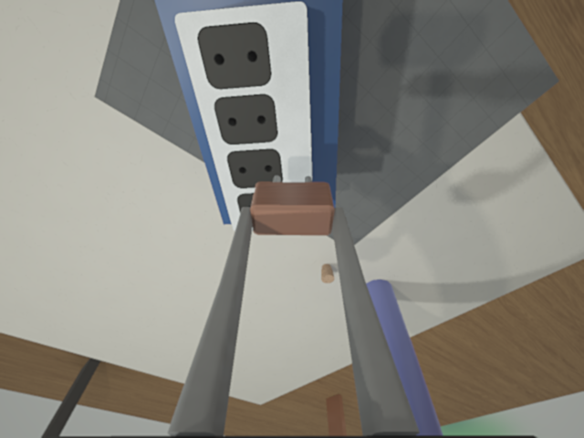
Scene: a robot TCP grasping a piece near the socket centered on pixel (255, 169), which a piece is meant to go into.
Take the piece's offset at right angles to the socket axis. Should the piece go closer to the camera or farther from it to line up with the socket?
Farther
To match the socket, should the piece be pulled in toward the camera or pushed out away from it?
Pushed out
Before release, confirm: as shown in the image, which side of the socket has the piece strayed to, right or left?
Right
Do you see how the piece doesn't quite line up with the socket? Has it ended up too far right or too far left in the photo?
It's ended up too far right.
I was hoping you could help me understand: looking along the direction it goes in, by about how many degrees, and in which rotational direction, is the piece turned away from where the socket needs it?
5° clockwise
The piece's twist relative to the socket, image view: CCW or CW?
CW
